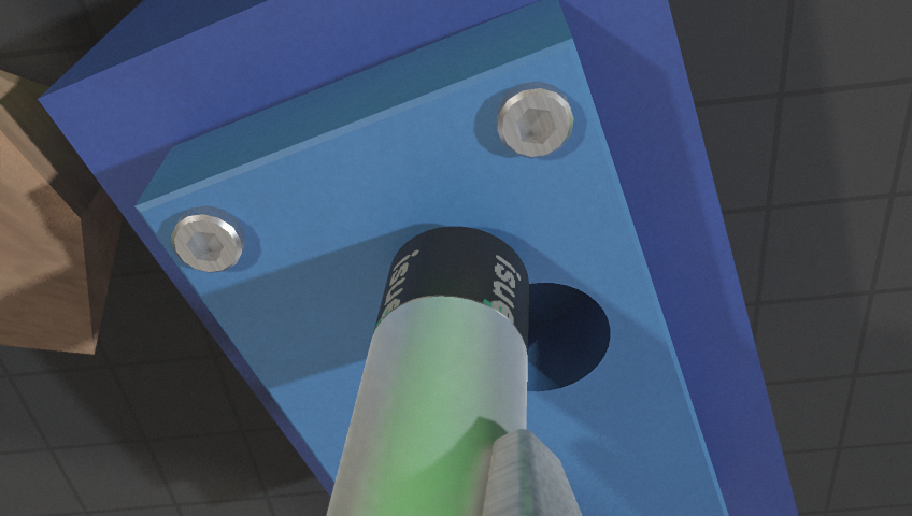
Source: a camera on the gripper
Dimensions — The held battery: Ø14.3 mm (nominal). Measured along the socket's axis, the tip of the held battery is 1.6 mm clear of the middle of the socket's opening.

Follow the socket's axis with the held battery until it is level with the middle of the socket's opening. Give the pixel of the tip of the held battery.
(458, 273)
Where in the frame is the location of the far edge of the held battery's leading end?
(465, 335)
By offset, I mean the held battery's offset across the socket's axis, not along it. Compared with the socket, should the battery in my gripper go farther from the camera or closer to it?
It should go farther from the camera.
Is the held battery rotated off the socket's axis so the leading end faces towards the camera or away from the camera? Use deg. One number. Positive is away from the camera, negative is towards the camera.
-1
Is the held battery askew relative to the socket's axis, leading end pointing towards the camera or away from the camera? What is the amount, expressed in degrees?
1 degree towards
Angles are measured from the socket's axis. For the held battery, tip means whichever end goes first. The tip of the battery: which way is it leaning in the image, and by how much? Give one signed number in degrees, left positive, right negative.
-5°
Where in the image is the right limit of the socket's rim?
(610, 334)
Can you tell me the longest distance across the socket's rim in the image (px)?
141
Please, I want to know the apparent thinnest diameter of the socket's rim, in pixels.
108
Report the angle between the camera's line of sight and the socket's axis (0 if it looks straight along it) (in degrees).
40
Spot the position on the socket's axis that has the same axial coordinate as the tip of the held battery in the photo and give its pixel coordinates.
(541, 349)
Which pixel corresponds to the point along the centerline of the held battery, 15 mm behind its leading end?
(444, 387)
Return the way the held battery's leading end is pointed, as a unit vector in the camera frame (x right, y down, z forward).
[0.09, -0.58, 0.81]
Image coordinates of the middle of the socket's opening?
(539, 339)
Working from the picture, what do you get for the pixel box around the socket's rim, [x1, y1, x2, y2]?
[469, 282, 609, 391]
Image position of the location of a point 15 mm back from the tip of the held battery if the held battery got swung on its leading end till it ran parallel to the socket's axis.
(460, 383)
